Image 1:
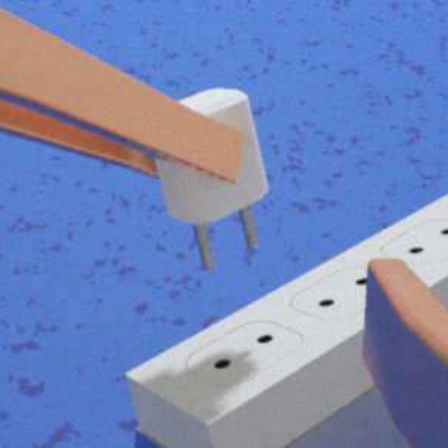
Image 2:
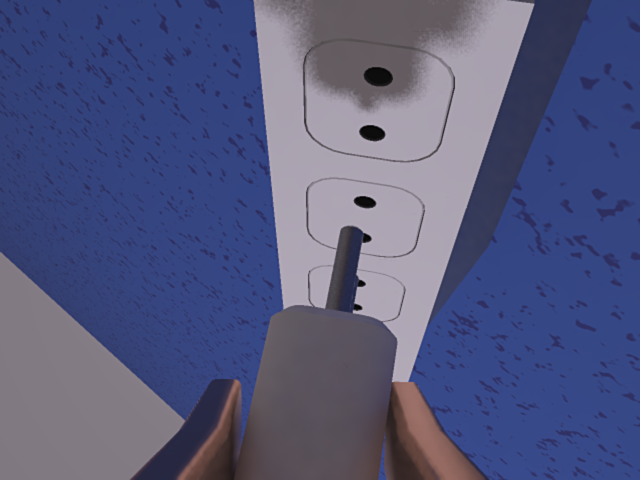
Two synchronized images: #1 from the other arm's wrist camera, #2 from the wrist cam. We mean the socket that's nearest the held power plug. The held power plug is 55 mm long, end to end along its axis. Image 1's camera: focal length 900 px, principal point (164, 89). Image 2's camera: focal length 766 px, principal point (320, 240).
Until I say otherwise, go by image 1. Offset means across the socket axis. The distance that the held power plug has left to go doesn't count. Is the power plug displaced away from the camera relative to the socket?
Yes

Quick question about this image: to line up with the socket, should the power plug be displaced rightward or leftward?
It should be displaced leftward.

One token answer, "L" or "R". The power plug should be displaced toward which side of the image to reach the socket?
L

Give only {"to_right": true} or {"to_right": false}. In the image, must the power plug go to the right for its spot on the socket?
{"to_right": false}
